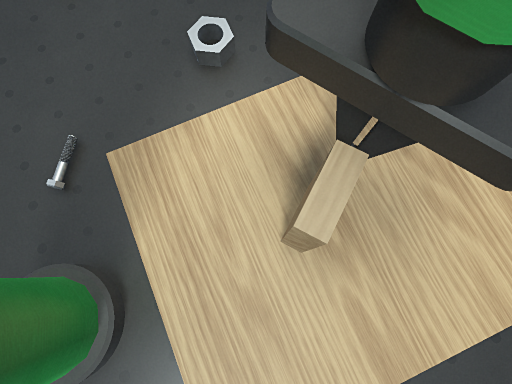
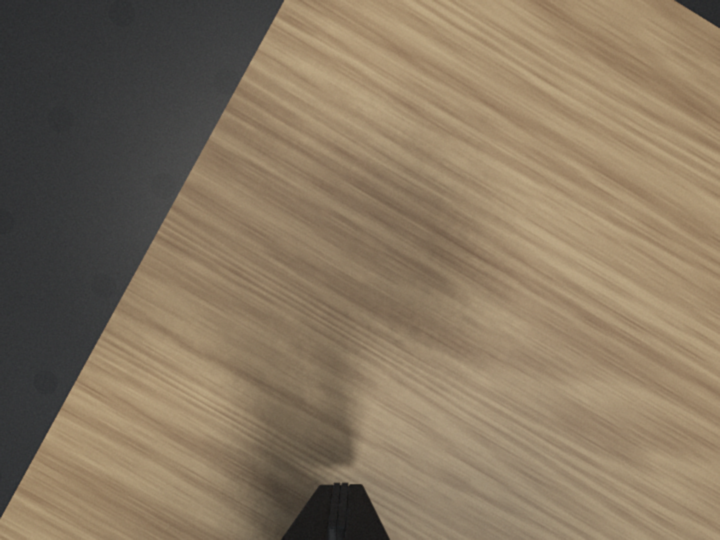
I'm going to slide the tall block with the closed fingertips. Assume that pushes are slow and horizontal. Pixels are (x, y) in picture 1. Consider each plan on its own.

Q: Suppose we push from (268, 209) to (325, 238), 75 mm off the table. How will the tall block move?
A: It starts to tip over.

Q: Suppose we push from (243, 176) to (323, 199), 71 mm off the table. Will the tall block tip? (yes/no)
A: yes
